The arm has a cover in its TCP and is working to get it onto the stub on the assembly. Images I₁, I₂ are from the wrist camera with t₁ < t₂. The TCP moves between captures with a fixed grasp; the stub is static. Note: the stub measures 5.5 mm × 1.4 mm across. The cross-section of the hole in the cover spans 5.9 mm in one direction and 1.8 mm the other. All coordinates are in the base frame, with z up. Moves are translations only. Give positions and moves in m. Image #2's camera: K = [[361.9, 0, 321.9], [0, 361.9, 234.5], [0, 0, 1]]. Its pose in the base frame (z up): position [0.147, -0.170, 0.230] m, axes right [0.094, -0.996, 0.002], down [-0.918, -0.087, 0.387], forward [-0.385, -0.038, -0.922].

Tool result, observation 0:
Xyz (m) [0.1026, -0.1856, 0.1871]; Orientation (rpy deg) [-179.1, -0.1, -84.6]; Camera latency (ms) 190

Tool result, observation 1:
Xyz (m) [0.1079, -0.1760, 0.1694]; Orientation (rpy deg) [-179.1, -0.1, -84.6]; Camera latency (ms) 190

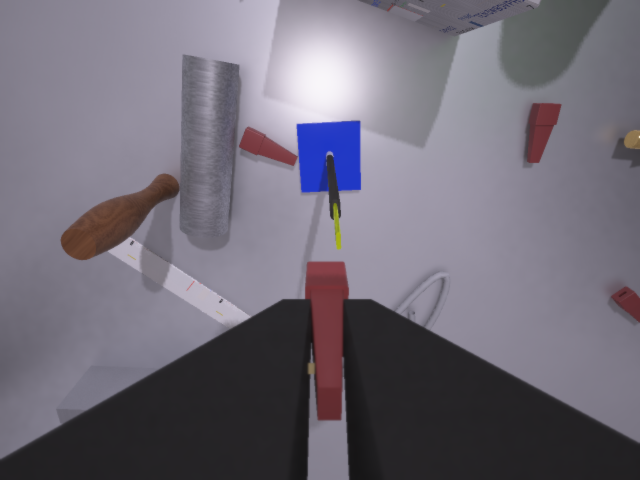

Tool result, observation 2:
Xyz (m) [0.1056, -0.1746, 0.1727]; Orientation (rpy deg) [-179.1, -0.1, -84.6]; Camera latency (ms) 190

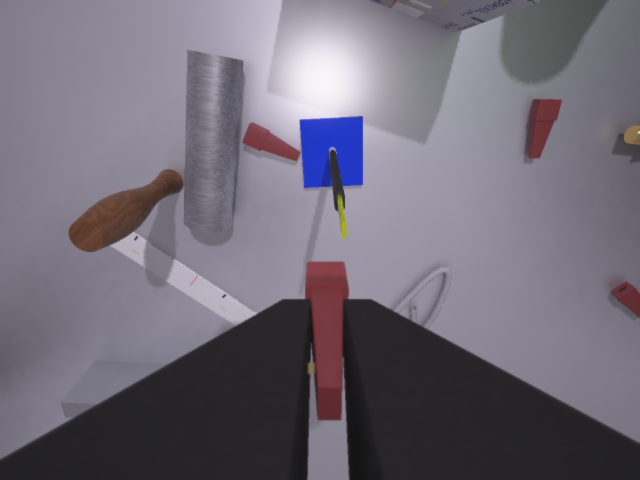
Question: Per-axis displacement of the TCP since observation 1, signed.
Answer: [-0.0023, 0.0014, 0.0033]
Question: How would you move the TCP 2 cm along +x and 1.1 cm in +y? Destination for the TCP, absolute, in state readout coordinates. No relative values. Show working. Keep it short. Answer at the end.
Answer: Now at [0.1056, -0.1746, 0.1727]
Move by [0.0200, 0.0110, 0.0000]
x: 0.1056 + 0.0200 = 0.1256
y: -0.1746 + 0.0110 = -0.1636
z: 0.1727 + 0.0000 = 0.1727
Answer: [0.1256, -0.1636, 0.1727]
